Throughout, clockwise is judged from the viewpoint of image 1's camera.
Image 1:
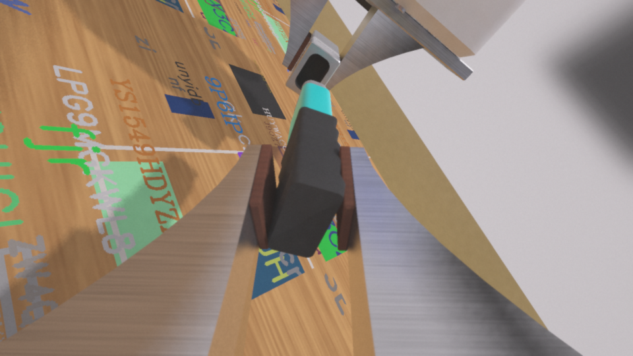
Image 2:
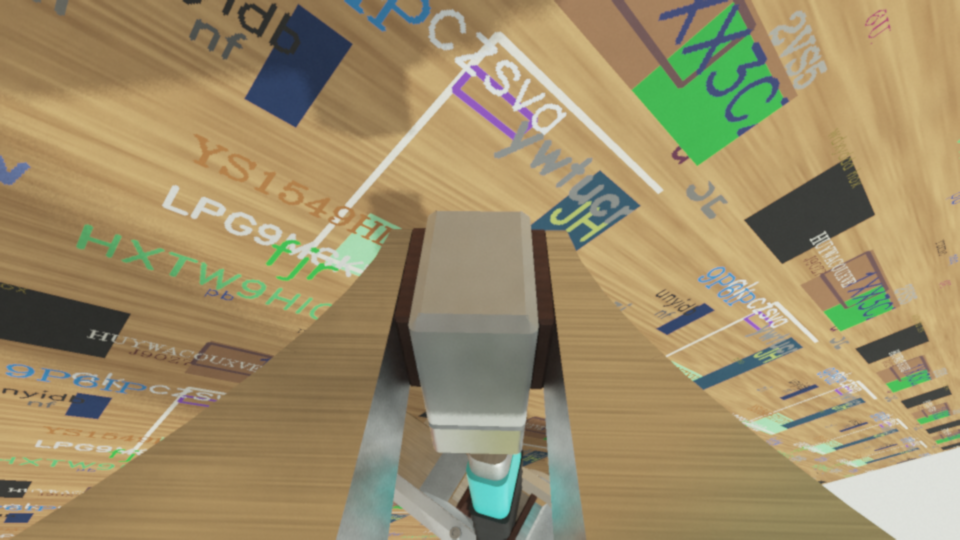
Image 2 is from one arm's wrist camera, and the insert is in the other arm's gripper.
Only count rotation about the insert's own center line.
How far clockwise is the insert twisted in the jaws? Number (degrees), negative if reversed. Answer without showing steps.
19
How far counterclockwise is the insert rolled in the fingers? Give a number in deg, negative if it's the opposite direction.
-19
